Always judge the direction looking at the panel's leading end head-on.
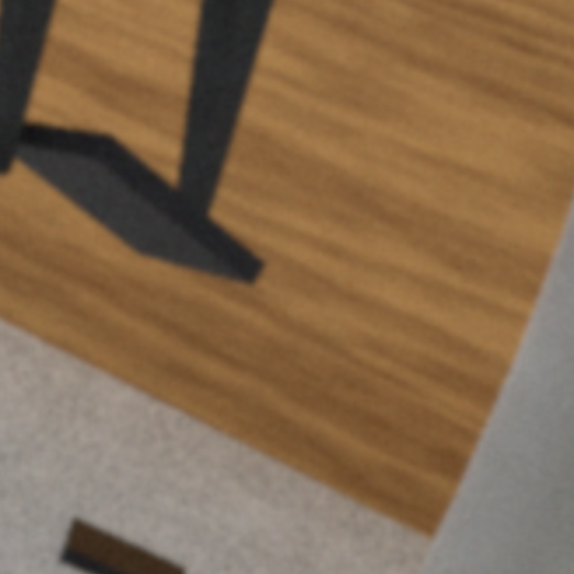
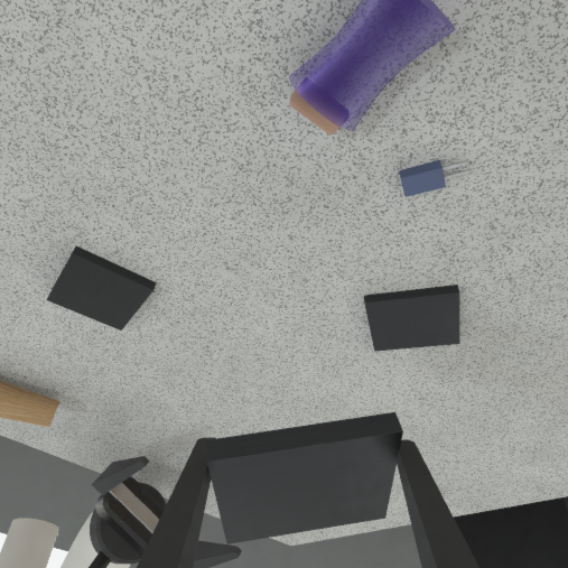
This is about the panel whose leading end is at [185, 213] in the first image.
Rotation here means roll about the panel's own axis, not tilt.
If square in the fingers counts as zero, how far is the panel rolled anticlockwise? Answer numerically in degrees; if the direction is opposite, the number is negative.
-10
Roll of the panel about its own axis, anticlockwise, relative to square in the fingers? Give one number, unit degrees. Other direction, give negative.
-10
